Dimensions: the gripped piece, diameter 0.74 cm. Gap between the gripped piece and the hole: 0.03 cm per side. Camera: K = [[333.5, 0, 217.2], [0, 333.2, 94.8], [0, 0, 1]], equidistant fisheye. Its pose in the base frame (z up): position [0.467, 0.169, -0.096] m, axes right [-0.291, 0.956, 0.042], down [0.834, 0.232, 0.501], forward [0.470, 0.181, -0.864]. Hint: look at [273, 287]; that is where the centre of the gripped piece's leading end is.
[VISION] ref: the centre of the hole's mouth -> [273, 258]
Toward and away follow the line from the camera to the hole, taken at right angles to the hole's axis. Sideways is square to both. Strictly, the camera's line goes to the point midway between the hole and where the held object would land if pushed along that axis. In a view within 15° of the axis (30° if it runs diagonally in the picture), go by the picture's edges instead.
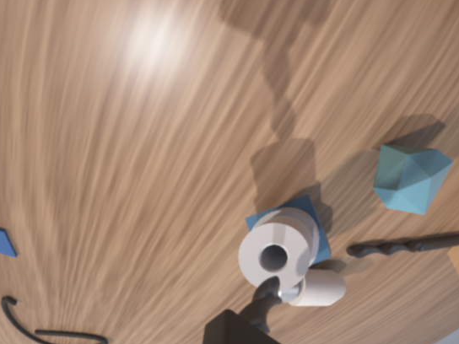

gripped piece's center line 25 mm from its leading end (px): [254, 322]
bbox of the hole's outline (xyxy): [260, 244, 287, 270]
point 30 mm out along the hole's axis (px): [251, 288]
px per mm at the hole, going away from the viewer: 3.3
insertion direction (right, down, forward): [0.31, 0.26, 0.92]
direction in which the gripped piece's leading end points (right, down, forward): [0.30, 0.26, 0.92]
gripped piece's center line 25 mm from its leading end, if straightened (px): [254, 322]
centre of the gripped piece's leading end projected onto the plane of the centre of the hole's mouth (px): [277, 281]
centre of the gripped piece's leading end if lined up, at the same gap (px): [269, 263]
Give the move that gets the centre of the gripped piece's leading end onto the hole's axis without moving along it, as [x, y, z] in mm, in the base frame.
[-4.3, -2.1, -5.3]
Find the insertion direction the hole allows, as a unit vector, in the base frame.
[0.56, 0.52, -0.65]
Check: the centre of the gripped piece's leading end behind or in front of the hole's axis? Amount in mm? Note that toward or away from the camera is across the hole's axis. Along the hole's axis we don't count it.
behind, 5.7 mm
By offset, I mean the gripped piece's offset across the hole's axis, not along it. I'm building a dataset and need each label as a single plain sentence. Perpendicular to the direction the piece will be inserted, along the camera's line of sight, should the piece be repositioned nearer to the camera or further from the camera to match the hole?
It should be repositioned nearer to the camera.
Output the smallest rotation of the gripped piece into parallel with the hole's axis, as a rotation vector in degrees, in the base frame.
[0, 0, 0]
